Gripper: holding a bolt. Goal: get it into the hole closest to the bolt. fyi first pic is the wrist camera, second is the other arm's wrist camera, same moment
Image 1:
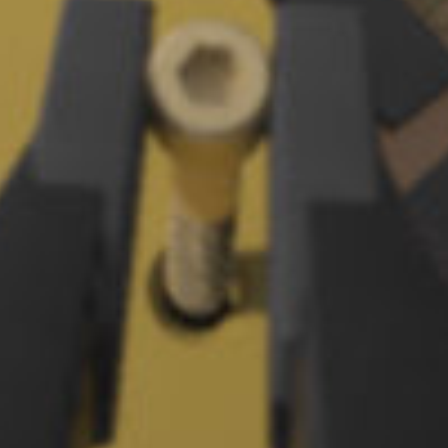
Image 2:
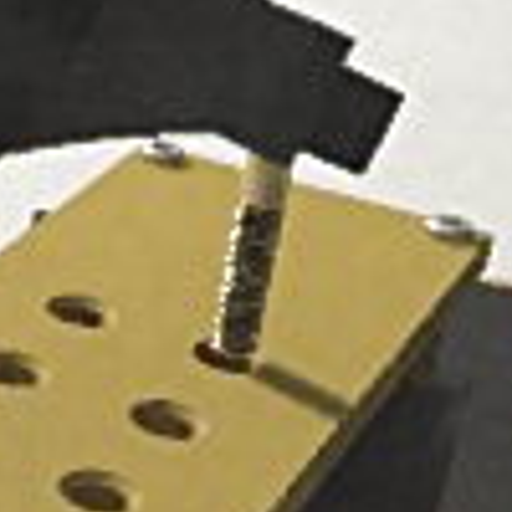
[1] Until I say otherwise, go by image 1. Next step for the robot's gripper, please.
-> It's lined up and straight, so slide it straight in.
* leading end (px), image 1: [200, 278]
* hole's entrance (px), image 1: [199, 287]
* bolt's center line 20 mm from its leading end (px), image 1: [205, 190]
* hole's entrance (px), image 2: [230, 355]
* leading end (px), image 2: [234, 346]
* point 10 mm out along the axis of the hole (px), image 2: [243, 286]
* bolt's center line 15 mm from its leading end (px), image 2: [254, 241]
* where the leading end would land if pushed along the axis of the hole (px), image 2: [232, 355]
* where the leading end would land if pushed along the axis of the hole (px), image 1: [200, 283]
